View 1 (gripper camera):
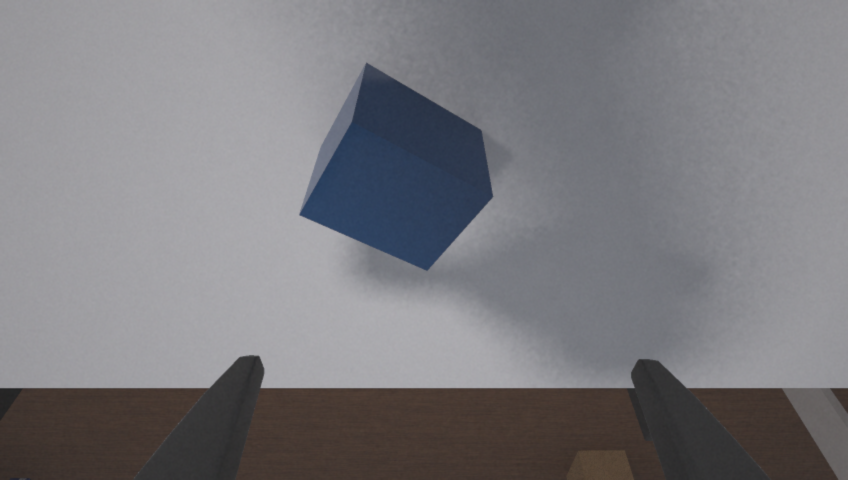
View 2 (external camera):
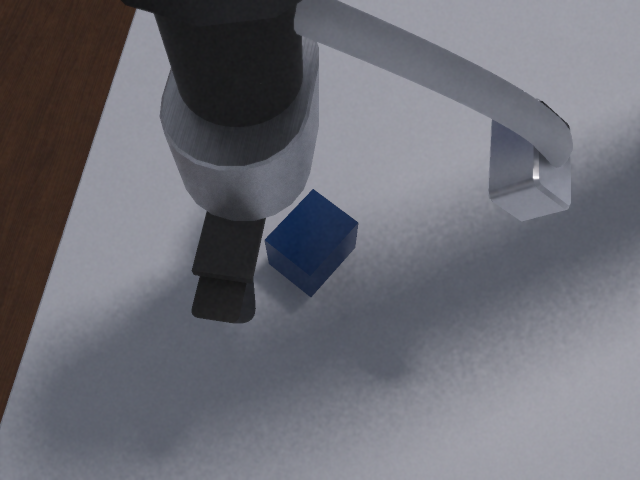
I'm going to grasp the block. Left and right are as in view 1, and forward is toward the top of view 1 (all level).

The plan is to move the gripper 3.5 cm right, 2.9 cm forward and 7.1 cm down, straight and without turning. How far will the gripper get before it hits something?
About 4.6 cm
